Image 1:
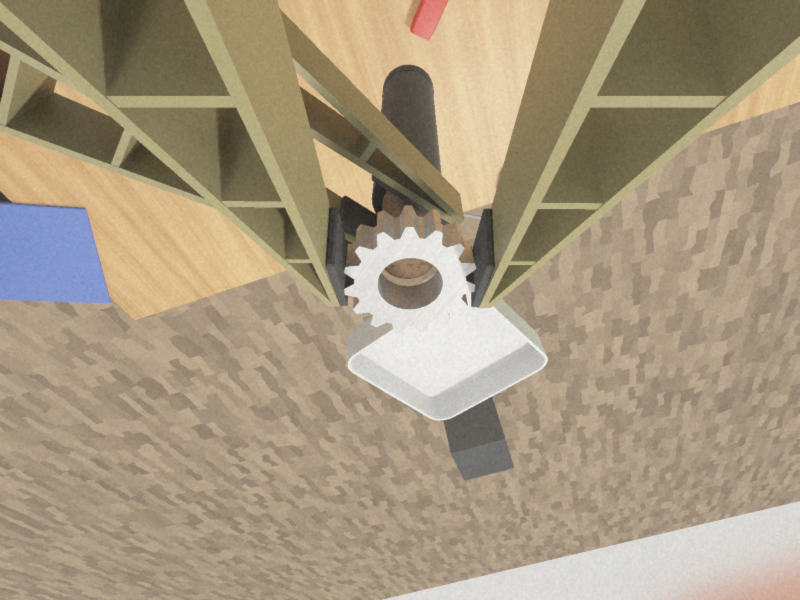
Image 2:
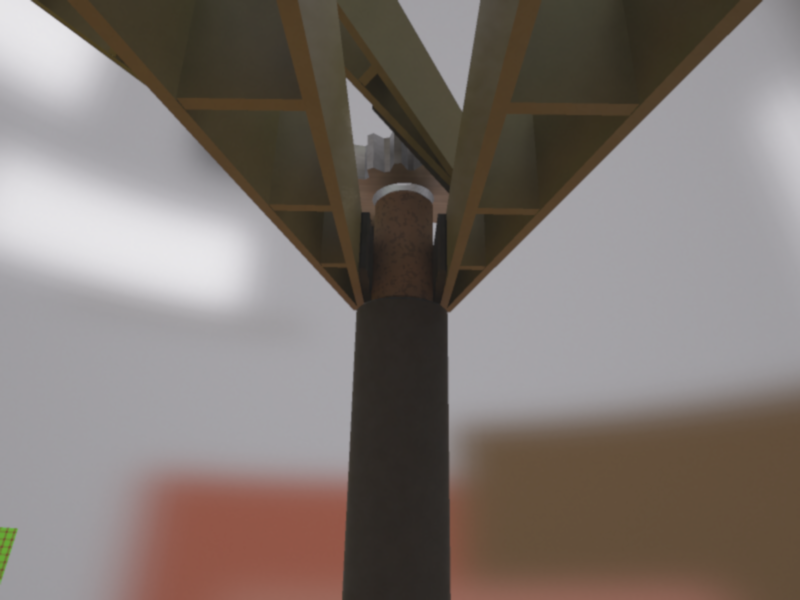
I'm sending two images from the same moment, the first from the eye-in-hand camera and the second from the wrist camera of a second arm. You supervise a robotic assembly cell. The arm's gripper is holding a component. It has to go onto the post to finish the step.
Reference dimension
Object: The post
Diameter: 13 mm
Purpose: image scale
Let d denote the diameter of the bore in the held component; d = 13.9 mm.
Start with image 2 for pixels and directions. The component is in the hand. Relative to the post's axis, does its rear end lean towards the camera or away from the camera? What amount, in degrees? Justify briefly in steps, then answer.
Leading end at (403, 200)
10 mm back along its center line: (402, 162)
If it were straight, that would be at (404, 162)
The difference has a component of 0.3 px away from the camera
At about 2.5 px/mm, that's 0.3 / 2.5 = 0.1 mm
Its rear end leans asin(0.1 / 10) = 1° that way, so its leading end points towards the camera
Answer: 1 degree away
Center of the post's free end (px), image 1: (407, 259)
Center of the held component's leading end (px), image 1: (408, 261)
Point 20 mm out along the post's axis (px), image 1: (407, 320)
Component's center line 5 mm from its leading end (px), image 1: (409, 275)
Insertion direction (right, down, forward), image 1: [0.02, -0.65, 0.76]
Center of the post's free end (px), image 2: (404, 202)
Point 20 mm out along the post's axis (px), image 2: (405, 128)
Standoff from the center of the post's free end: 0.7 mm
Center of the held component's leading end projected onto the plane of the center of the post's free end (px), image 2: (403, 202)
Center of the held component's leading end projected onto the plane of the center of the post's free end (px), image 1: (408, 259)

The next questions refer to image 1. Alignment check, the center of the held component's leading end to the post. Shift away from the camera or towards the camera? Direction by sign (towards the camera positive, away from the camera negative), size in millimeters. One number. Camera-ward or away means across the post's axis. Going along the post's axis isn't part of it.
0.0
